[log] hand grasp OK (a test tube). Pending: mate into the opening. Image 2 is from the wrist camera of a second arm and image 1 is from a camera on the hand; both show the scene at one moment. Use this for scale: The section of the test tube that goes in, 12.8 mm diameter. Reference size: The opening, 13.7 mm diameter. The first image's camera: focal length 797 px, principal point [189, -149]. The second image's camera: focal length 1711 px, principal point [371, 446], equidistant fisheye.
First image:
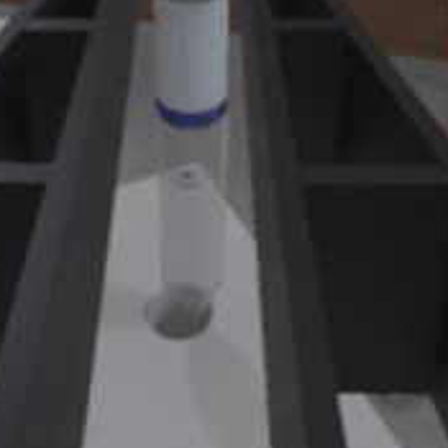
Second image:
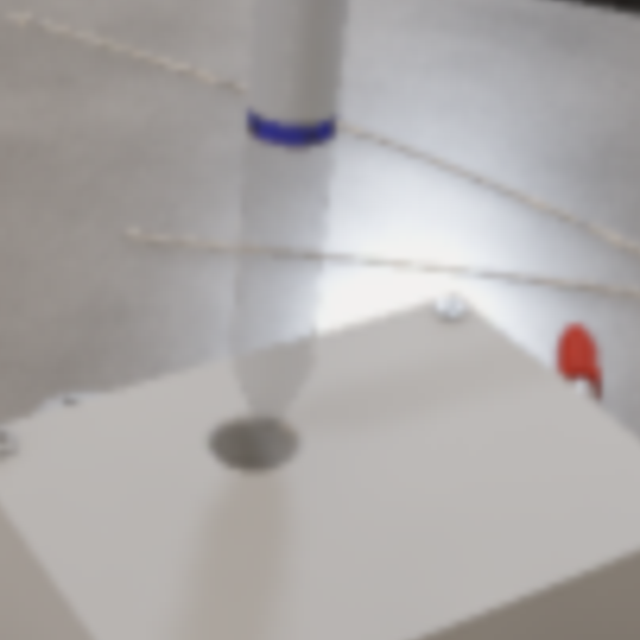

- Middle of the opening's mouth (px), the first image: [179, 309]
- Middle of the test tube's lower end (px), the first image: [193, 313]
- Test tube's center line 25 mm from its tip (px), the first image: [192, 216]
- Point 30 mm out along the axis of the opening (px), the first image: [173, 187]
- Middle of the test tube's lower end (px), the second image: [266, 424]
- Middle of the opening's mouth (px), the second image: [253, 442]
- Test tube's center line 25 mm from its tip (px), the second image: [277, 285]
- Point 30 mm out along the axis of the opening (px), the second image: [256, 276]
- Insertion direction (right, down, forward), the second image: [-0.05, 0.80, 0.59]
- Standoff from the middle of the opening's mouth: 1.2 mm
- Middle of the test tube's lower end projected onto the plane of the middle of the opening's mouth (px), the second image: [266, 430]
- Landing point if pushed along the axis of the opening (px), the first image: [193, 317]

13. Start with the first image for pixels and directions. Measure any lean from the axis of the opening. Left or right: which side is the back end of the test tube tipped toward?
Right

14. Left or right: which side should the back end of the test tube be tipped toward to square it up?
Left

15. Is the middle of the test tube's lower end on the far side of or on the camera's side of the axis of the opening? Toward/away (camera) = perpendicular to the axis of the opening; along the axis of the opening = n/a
Camera's side

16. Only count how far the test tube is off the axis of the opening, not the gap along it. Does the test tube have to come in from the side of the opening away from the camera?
No

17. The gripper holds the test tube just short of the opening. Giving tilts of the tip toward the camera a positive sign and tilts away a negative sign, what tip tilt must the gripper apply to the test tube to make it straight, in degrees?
+3°

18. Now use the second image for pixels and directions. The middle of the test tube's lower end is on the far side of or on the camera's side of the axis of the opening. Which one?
Far side

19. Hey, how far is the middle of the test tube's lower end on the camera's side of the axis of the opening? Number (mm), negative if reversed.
-3.1
